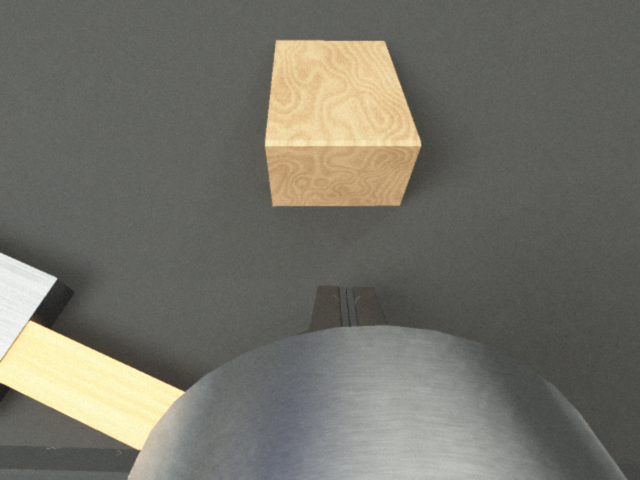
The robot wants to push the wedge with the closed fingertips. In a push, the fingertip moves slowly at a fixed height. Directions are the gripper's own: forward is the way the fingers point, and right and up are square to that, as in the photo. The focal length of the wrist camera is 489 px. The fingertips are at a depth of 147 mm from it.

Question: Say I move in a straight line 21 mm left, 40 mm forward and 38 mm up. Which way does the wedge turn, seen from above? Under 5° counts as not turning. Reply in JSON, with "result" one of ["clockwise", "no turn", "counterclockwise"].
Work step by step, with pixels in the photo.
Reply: The push goes from [344, 306] to [286, 150].
In the photo, it goes mostly up.
The center of mass is at [335, 121]. Projected to the push's height, it's at [336, 115].
The push's line passes left of the center of mass.
Pushing up, left of the center of mass, turns it clockwise.
Answer: {"result": "clockwise"}
